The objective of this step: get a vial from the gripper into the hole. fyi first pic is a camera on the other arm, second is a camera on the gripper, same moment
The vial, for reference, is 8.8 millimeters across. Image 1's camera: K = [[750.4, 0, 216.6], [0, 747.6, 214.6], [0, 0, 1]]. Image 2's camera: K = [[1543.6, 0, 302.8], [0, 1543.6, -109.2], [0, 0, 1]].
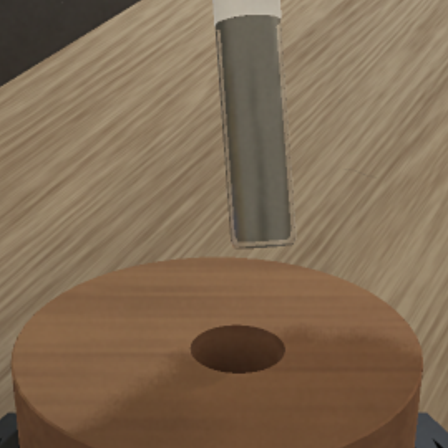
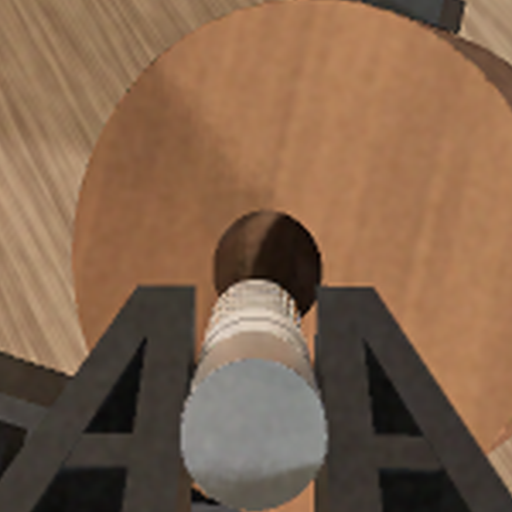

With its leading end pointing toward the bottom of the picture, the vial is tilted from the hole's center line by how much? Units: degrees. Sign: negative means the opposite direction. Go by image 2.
-5
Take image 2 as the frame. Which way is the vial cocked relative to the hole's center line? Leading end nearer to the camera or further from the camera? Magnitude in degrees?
further, 20 degrees
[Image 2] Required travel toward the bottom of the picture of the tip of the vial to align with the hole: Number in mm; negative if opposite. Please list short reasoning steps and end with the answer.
Leading end at (255, 325), hole at (266, 270)
Gap along the axis ≈ 12.7 mm
Pushed straight in, it lands at (298, 314)
Its miss has a component of 49.6 px toward the bottom of the picture
Scale that way ≈ 9.72 px/mm
Offset = 49.6 / 9.72 = 5.1 mm
=> -5.1
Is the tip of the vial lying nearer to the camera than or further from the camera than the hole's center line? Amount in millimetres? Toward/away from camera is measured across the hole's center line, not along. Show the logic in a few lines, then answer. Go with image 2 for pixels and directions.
Image 2: leading end at (255, 325), hole at (266, 270)
Image 1: leading end at (263, 246), hole at (237, 347)
Let g be the gap along the axis, d the offset away from image 2's camera, and s the offset downward in image 2
s ≈ 5.1 mm
In image 2 it looks 1.9 mm out along the axis: 0.35 g + 0.93 d - 0.04 s = 1.9
In image 1 it looks 13.3 mm out along the axis: 0.86 g - 0.44 d + 0.23 s = 13.3
Solving: g = 12.8 mm, d = -2.6 mm
=> nearer, 2.6 mm
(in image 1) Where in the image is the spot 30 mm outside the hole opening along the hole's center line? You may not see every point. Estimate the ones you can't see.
(240, 126)
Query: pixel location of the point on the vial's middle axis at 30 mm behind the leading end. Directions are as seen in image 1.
(247, 21)
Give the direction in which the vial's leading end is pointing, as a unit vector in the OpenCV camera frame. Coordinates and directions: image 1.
[0.07, 1.00, 0.00]
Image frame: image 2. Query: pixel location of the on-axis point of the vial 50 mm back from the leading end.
(254, 409)
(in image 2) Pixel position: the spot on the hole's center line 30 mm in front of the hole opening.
(149, 289)
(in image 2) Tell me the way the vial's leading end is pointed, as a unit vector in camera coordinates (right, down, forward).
[-0.03, 0.17, 0.99]
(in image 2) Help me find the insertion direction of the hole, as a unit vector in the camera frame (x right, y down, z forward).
[0.33, 0.17, 0.93]
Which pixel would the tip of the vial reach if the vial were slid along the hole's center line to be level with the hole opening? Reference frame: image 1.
(261, 331)
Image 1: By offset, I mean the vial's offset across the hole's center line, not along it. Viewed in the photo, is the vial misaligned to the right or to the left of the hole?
Right
